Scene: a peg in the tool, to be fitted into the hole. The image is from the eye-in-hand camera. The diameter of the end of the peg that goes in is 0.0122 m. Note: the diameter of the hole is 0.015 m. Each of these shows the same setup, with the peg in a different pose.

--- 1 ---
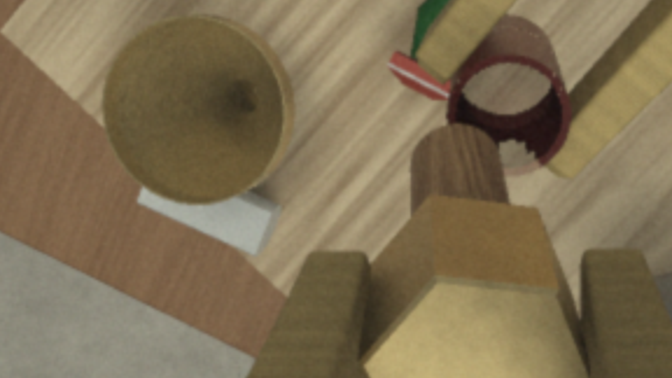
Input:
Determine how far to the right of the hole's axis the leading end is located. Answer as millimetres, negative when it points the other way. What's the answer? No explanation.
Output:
-7.2

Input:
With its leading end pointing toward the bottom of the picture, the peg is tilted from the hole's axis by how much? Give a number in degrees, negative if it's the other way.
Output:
-8

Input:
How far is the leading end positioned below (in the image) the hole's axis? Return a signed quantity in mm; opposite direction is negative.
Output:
+4.9

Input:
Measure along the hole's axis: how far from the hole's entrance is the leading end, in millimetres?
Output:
Hard to tell when looking along the axis: about 0 to 17 mm. A side view would settle it.

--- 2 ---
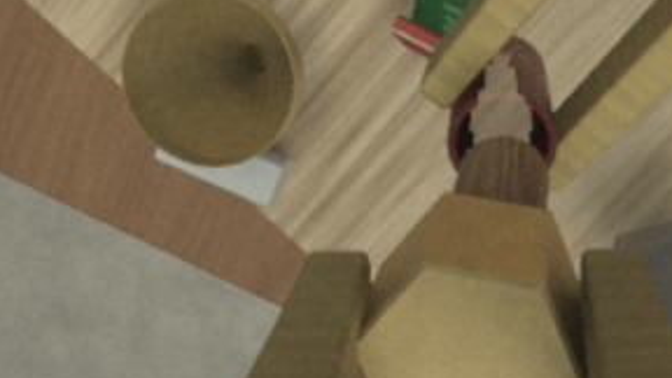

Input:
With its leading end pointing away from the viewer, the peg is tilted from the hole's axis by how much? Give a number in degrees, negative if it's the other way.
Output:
0

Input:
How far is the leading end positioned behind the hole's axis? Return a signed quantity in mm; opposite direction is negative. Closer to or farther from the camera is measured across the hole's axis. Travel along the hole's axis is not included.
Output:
-4.8

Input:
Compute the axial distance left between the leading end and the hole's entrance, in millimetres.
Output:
28.3 mm

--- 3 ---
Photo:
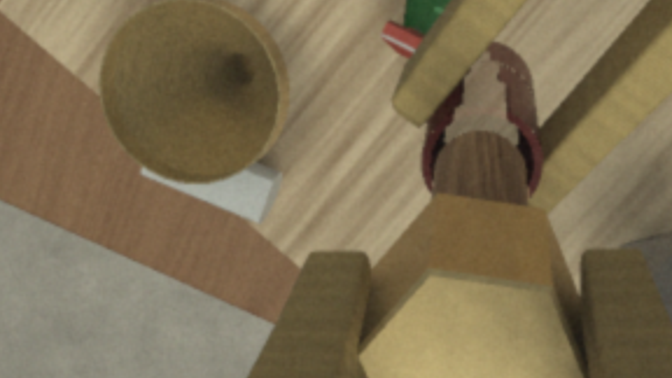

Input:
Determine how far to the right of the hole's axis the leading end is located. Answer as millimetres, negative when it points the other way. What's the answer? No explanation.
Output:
-0.2

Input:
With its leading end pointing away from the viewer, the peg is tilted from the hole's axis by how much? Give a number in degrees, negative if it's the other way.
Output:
-2

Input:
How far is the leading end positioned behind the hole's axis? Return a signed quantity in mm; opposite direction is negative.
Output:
-2.7

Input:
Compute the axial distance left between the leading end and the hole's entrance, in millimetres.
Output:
10.9 mm

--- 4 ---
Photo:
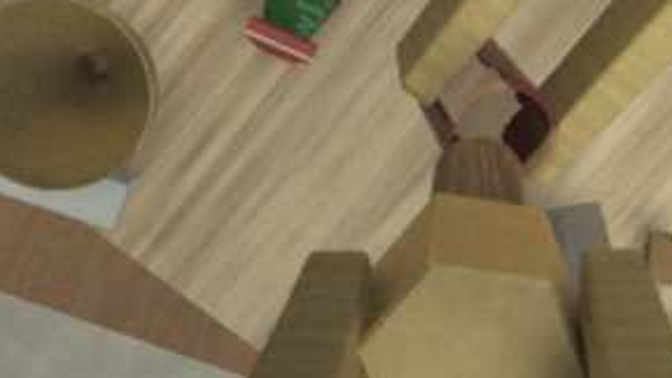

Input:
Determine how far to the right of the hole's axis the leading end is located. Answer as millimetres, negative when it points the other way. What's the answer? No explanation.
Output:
-6.9

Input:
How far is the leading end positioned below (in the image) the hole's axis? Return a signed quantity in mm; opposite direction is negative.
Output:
+0.1

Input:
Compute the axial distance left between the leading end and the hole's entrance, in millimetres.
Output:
16.2 mm

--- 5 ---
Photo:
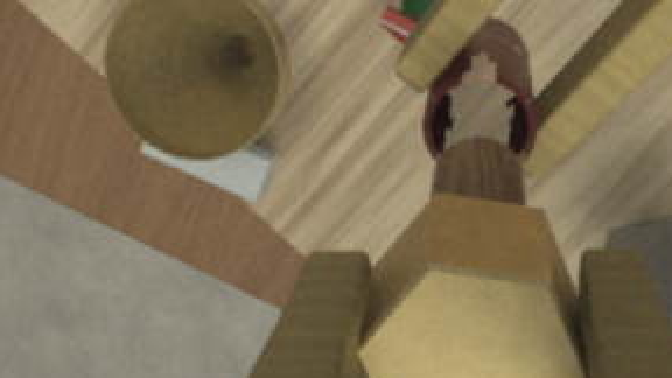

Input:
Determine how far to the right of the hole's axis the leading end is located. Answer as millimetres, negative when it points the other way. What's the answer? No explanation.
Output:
0.0

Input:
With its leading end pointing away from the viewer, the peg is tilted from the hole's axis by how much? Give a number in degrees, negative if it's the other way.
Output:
0

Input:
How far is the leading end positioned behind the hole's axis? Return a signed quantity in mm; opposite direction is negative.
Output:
0.0

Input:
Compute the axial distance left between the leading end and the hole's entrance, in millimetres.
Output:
22.2 mm

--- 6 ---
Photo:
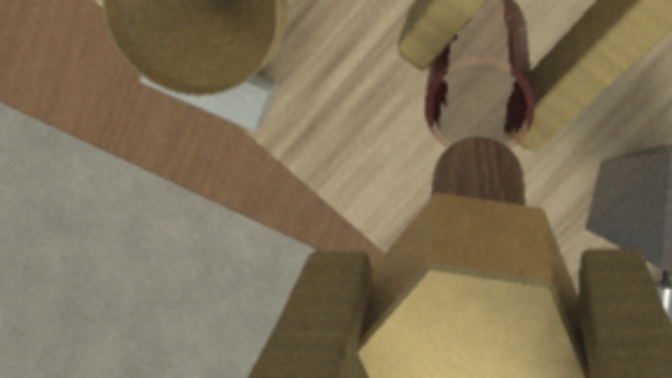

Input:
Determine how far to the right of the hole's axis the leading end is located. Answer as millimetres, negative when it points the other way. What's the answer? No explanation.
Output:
-0.1

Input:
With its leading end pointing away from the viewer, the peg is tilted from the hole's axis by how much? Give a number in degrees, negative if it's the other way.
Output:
+5

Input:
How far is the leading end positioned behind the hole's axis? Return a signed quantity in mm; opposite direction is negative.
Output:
-1.7

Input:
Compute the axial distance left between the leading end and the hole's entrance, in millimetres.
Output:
29.3 mm

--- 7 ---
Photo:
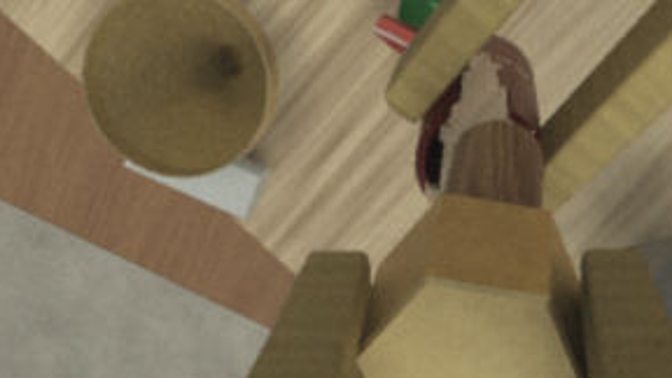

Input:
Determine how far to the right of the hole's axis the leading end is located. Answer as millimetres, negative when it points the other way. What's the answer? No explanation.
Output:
+2.4

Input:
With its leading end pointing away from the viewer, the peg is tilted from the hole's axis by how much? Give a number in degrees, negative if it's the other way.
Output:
-4

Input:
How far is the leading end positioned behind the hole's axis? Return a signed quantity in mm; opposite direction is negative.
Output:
-0.7

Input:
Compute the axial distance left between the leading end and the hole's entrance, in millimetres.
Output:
1.0 mm

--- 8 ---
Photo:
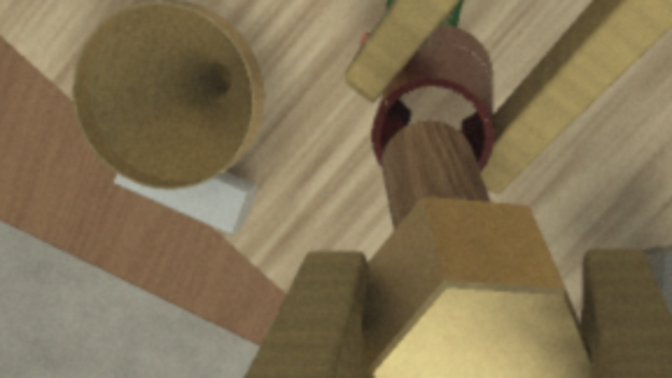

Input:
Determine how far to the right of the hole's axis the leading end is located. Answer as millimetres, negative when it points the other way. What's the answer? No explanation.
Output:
-0.1

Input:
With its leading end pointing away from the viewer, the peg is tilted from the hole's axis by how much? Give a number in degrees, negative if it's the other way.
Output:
-5

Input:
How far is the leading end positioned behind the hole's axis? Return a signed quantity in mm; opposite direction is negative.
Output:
0.0

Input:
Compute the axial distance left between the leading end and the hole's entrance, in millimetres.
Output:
11.9 mm
